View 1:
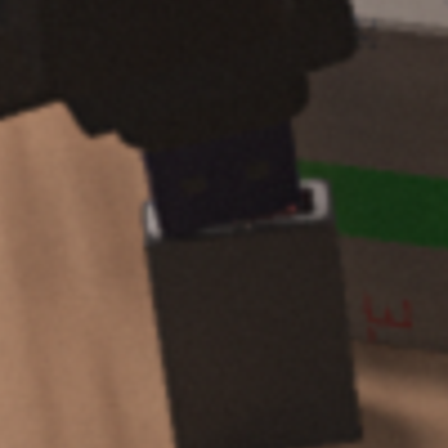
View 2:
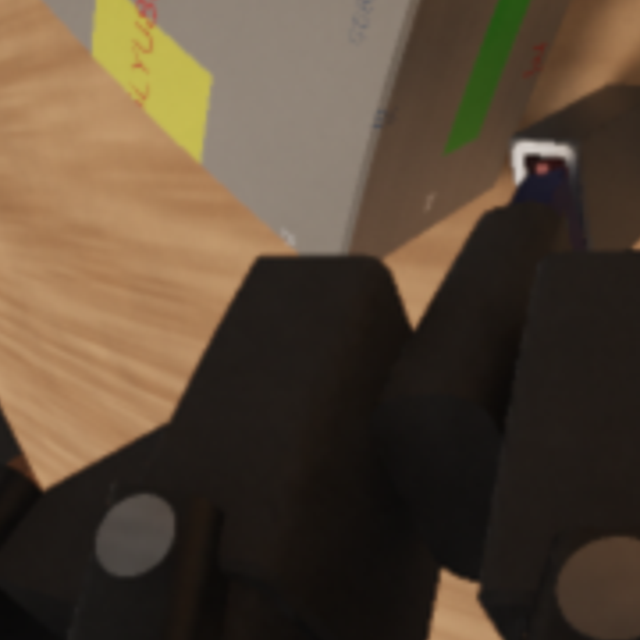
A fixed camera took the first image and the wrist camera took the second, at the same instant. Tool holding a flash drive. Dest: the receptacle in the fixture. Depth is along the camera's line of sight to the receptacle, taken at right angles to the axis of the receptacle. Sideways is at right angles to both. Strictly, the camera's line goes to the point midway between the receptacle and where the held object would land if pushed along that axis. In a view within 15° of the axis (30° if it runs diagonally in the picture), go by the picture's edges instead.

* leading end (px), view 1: (227, 205)
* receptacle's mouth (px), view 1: (237, 208)
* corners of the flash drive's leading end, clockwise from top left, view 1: (150, 203), (292, 170), (304, 207), (161, 241)
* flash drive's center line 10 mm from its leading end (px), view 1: (213, 122)
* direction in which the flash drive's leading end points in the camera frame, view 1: [-0.03, 0.64, 0.77]
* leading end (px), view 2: (558, 226)
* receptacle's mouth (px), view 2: (550, 213)
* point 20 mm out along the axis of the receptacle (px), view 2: (430, 305)
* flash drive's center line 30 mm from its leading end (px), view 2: (491, 412)
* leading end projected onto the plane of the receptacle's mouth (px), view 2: (564, 222)
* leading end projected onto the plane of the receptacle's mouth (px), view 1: (229, 218)
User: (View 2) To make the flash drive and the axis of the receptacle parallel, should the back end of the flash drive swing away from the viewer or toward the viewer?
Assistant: away
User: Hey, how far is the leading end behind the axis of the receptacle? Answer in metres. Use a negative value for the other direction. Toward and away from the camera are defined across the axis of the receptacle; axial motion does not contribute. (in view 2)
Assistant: -0.0007
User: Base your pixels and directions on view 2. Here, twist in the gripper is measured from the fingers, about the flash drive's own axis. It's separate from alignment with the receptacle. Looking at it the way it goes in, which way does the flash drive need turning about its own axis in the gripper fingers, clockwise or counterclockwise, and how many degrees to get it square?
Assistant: 8° clockwise
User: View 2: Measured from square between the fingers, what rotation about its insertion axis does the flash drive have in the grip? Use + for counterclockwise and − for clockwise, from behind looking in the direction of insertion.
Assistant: 8°
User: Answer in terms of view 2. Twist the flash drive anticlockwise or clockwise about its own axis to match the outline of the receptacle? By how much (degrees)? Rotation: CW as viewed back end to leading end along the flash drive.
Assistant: clockwise, 8 degrees
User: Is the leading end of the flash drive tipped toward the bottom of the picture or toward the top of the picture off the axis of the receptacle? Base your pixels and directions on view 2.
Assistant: up
